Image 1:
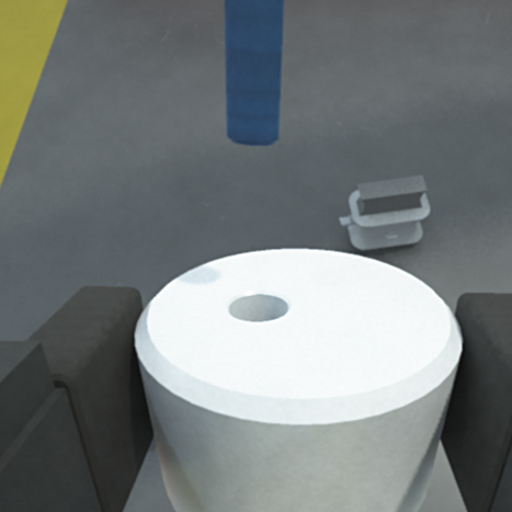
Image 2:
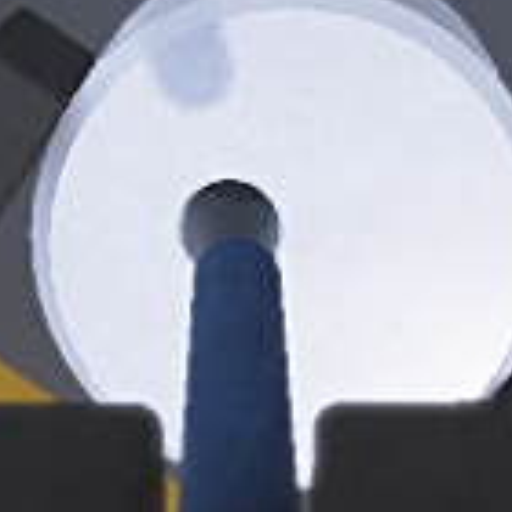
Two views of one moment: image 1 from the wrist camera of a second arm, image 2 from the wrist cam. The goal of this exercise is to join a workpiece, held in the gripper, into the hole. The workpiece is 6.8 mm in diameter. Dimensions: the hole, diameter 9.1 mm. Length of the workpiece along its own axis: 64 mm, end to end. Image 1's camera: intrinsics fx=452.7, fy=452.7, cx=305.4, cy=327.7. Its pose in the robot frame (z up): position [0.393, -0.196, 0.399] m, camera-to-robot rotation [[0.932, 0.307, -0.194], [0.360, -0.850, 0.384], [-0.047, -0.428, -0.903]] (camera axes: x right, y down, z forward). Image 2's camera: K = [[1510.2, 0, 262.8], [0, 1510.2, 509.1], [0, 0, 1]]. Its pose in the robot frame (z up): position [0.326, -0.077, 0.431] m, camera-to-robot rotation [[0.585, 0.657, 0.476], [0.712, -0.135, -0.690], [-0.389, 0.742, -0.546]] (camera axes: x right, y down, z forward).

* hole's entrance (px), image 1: (258, 305)
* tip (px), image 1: (252, 141)
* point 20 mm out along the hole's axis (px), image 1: (253, 165)
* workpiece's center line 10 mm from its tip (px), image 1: (253, 51)
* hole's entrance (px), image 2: (229, 230)
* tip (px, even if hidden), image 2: (237, 277)
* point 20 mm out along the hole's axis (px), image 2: (217, 304)
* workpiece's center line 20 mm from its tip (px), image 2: (237, 383)
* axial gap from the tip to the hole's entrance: 22.3 mm
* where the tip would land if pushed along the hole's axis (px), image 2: (247, 198)
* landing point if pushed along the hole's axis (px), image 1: (258, 295)

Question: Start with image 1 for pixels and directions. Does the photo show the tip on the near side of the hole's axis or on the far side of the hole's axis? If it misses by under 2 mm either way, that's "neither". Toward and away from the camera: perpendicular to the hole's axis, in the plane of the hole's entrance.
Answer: far side

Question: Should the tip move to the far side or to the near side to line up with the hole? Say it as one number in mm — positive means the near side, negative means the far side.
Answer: 3.4

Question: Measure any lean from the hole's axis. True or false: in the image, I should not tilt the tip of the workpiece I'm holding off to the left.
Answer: True

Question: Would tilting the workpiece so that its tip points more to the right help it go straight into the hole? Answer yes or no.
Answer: yes

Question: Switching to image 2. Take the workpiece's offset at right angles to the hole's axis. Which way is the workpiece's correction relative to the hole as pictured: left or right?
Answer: Left
